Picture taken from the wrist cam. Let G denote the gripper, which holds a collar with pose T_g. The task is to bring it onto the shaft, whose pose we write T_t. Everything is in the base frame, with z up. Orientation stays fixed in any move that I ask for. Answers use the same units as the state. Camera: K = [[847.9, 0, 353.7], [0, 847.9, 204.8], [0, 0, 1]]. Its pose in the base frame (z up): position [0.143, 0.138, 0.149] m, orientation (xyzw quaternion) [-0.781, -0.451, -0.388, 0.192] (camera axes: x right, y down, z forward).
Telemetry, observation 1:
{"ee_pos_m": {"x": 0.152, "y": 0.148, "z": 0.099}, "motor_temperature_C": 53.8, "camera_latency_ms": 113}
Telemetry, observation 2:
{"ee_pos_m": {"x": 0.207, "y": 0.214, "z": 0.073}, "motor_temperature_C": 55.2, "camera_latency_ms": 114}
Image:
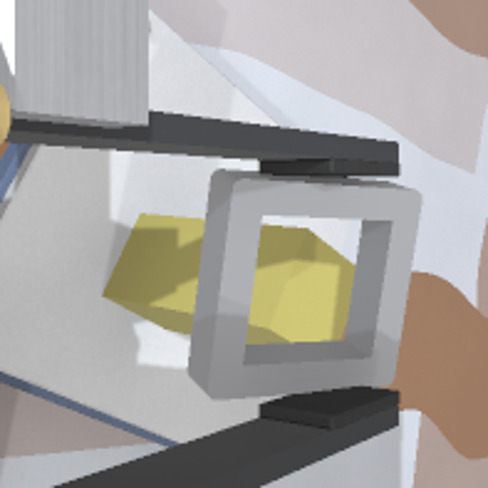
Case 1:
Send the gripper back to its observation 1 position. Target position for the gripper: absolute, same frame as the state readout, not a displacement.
{"x": 0.152, "y": 0.148, "z": 0.099}
